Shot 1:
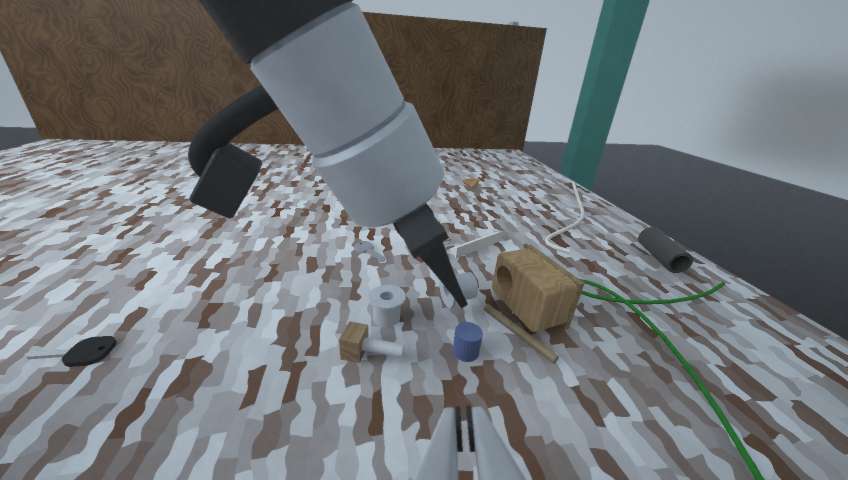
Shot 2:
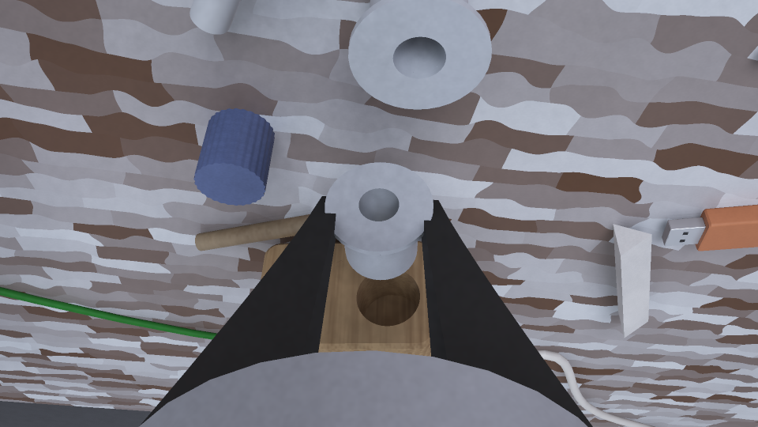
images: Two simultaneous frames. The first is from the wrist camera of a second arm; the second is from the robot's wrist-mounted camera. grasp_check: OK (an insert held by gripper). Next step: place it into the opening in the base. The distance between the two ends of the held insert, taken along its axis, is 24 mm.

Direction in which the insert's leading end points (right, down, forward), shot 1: [0.94, -0.11, 0.32]
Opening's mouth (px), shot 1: (504, 278)
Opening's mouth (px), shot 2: (388, 296)
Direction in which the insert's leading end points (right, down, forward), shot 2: [0.03, 0.56, 0.82]
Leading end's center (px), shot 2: (381, 248)
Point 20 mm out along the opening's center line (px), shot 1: (485, 282)
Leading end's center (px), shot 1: (471, 285)
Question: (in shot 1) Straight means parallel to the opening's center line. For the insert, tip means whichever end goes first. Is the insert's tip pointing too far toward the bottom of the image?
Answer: Yes
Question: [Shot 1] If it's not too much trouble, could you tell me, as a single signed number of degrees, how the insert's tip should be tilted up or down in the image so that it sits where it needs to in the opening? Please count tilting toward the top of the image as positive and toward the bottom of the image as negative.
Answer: +2°
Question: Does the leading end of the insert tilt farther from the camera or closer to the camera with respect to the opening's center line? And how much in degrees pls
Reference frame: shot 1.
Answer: Closer, 2 degrees
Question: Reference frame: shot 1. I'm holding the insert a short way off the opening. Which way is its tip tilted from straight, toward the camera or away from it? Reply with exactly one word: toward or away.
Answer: toward
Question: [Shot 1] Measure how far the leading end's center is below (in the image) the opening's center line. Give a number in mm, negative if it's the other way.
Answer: 0.0
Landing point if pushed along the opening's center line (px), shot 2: (388, 296)
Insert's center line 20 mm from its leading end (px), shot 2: (379, 212)
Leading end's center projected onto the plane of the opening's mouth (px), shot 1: (504, 278)
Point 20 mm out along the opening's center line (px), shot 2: (384, 270)
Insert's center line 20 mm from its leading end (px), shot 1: (450, 288)
